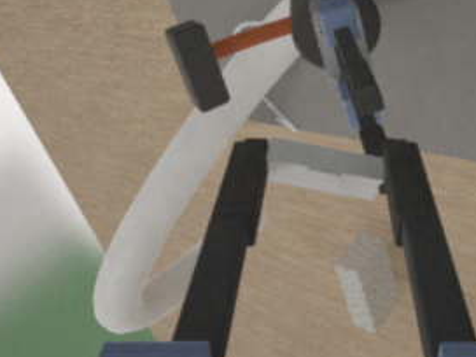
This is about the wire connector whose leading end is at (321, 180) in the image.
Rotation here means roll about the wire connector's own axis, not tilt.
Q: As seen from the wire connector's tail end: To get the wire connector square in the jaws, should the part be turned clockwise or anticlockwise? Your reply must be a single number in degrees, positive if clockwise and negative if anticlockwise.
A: -8.5

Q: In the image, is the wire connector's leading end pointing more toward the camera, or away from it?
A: away
